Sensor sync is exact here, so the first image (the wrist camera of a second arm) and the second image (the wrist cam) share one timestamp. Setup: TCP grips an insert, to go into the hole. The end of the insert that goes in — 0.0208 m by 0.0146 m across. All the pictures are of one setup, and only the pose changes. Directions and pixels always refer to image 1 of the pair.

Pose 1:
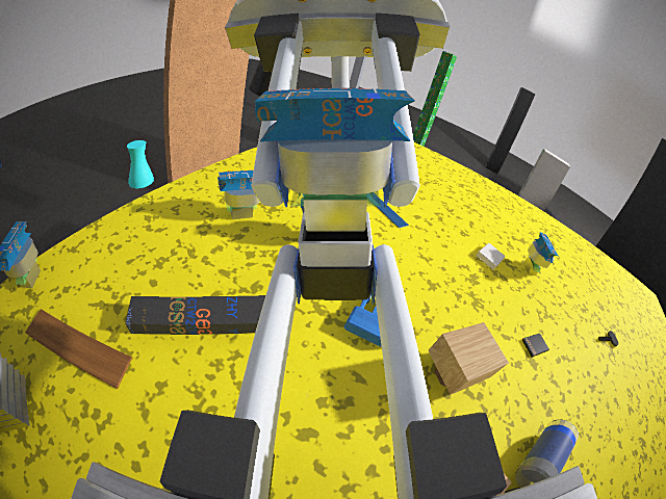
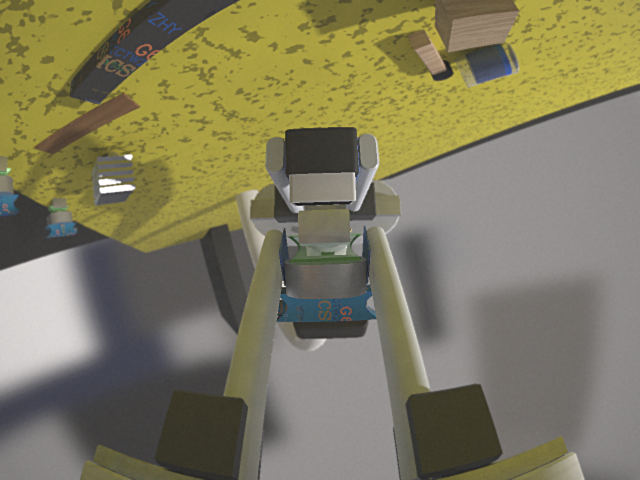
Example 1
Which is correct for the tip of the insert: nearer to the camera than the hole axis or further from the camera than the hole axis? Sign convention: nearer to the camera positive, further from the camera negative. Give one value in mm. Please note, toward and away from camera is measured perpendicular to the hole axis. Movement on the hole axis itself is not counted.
0.0
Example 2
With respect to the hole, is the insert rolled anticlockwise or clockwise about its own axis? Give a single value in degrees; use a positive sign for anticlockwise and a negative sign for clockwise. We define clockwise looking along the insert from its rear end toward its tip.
0
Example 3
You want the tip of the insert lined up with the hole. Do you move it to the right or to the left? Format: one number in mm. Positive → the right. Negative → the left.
-0.2
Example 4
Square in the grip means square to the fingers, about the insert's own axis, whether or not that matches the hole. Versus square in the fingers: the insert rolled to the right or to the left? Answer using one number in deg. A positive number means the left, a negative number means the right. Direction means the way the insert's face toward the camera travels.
0
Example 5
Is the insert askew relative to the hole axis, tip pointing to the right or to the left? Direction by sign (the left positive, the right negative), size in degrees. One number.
0
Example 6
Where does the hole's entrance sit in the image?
(335, 226)
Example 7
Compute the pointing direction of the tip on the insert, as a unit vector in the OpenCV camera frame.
[0.00, 0.75, 0.67]

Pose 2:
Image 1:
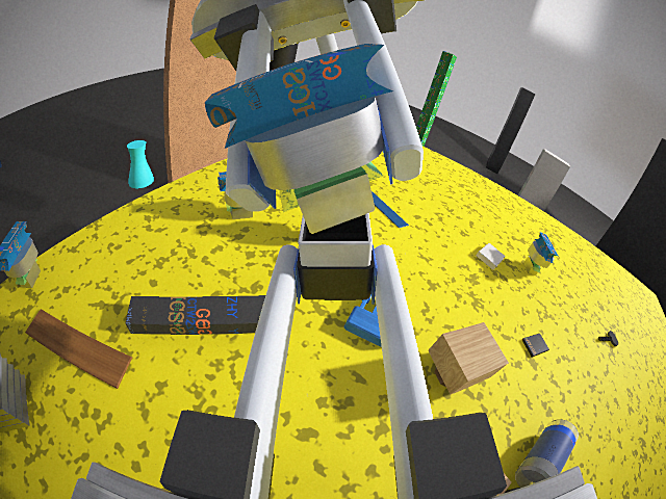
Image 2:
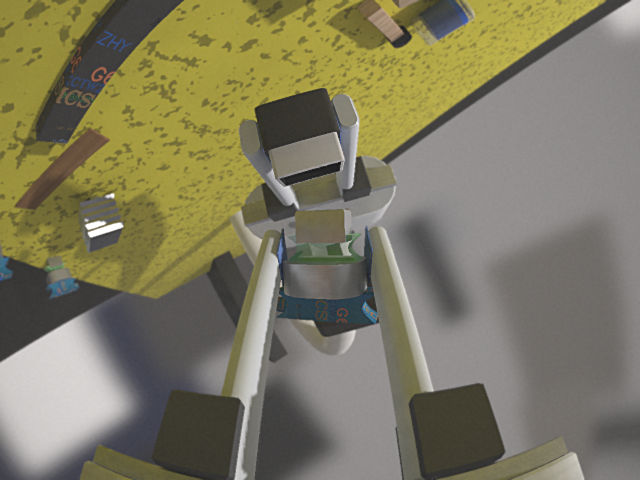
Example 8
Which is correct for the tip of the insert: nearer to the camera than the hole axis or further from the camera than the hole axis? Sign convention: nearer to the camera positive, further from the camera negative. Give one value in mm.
10.5
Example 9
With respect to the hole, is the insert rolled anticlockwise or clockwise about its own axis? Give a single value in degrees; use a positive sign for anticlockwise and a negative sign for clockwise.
15
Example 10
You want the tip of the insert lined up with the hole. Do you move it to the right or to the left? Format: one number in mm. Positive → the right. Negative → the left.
-0.7
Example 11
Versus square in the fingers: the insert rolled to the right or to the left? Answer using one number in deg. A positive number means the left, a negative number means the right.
-15
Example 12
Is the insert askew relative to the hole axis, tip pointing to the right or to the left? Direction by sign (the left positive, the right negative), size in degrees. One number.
-14
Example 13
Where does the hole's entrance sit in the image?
(335, 226)
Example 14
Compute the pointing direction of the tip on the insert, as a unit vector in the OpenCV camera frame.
[0.24, 0.71, 0.66]
